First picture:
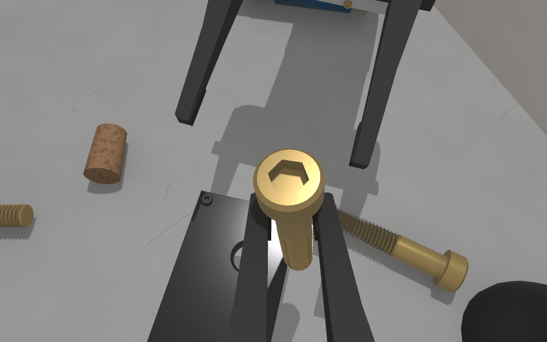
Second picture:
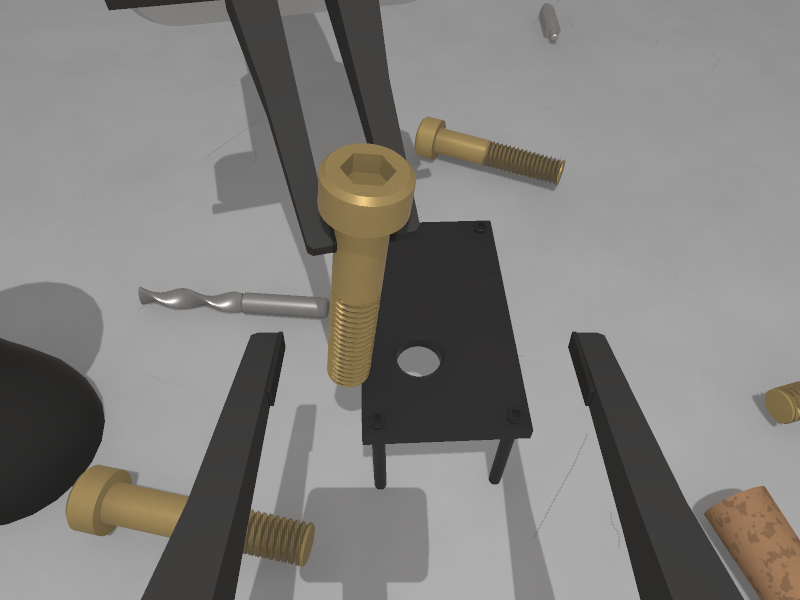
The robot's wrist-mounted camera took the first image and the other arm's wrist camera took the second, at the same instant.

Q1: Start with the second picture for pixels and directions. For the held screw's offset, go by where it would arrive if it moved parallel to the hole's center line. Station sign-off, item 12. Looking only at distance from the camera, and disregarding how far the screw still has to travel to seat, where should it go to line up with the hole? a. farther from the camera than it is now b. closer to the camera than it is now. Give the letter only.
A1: a
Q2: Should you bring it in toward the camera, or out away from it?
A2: Out away from it
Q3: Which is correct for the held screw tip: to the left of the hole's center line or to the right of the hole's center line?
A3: Left
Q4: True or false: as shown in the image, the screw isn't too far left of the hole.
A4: False
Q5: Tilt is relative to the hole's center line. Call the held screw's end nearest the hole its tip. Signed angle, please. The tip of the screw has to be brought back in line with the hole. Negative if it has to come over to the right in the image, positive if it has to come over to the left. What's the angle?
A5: -7°
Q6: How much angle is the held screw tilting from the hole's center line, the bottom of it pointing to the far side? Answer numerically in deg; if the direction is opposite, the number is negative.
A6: -1
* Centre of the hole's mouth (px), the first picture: [248, 256]
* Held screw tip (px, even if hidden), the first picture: [298, 256]
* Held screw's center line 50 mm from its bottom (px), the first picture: [293, 221]
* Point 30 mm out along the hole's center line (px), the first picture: [246, 237]
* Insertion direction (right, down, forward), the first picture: [-0.02, 0.49, 0.87]
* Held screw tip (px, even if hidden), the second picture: [348, 369]
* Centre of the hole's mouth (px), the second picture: [418, 355]
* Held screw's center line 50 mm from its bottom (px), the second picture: [357, 277]
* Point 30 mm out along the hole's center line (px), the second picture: [421, 305]
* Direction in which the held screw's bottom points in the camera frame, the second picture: [-0.12, 0.64, 0.76]
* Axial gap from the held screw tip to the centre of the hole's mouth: 1.0 mm
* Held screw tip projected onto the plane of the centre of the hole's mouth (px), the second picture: [348, 371]
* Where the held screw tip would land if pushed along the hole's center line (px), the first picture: [298, 257]
